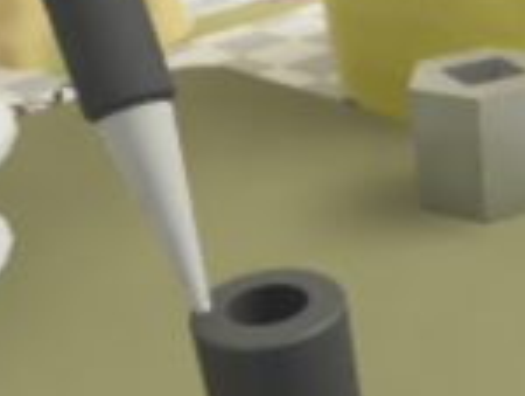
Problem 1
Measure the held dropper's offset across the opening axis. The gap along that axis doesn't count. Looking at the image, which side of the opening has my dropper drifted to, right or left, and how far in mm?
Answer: Left, 7.2 mm

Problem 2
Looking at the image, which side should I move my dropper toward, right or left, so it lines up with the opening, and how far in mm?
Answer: Right, 7.2 mm

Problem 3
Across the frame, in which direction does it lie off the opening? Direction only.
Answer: left

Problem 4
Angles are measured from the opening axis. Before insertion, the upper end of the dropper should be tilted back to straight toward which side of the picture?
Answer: Right

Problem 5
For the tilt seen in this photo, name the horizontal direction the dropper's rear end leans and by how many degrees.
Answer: Left, 7°

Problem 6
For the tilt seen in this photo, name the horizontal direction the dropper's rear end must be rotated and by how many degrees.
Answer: Right, 7°

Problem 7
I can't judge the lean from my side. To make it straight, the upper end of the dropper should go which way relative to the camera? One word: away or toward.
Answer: toward
